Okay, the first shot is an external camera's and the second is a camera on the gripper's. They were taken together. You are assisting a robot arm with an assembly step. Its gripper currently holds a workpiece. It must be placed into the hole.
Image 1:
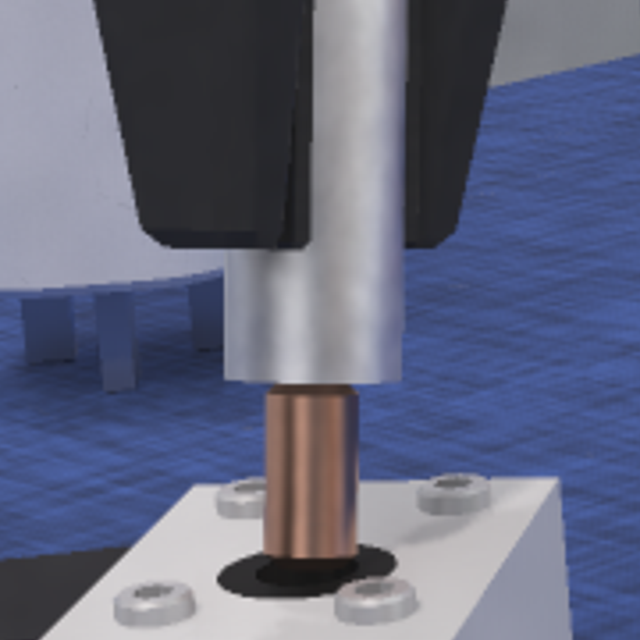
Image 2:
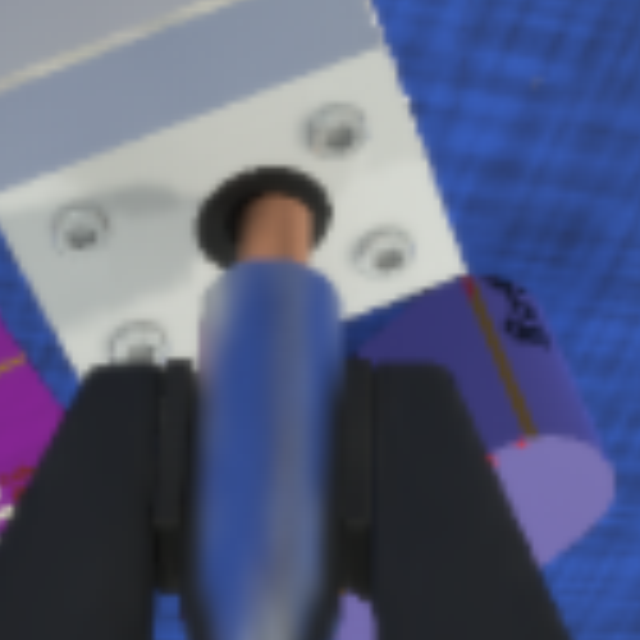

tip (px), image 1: (310, 567)
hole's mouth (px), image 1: (307, 570)
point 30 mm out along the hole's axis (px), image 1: (257, 67)
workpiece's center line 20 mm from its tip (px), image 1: (314, 225)
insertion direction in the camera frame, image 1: [0.08, 0.97, 0.23]
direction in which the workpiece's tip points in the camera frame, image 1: [-0.02, 1.00, 0.03]
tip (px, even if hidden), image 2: (276, 216)
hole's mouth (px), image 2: (263, 222)
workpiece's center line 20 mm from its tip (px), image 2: (268, 398)
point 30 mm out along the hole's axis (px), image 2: (348, 495)
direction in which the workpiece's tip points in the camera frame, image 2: [-0.03, -0.61, 0.80]
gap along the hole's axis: 0.001 m
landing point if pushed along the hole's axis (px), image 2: (274, 212)
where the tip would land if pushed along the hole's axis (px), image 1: (311, 576)
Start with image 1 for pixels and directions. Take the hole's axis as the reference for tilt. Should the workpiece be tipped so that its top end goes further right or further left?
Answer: left
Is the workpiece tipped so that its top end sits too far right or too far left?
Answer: right
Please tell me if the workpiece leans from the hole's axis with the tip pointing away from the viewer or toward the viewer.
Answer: toward
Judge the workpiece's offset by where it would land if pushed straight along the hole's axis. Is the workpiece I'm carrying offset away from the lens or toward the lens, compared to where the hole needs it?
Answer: It's offset toward the lens.
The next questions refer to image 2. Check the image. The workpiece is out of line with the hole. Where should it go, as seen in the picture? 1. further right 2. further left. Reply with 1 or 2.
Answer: 2
